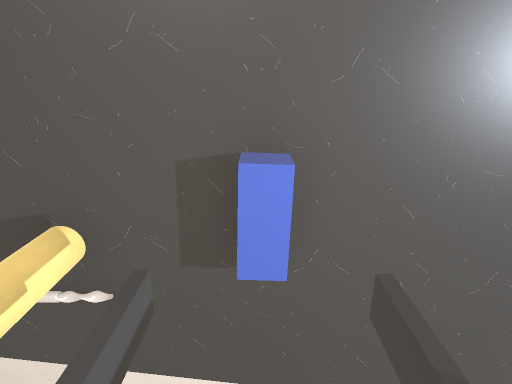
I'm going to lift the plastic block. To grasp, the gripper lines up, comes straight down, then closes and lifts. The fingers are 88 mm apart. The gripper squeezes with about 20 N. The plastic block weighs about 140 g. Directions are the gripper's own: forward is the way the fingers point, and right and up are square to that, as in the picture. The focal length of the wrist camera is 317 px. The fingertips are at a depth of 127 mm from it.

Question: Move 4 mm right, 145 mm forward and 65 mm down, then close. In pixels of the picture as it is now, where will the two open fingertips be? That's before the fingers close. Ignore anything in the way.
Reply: (214, 253) and (312, 254)

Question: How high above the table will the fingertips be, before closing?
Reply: 7 mm

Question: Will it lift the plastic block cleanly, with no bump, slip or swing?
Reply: Yes.
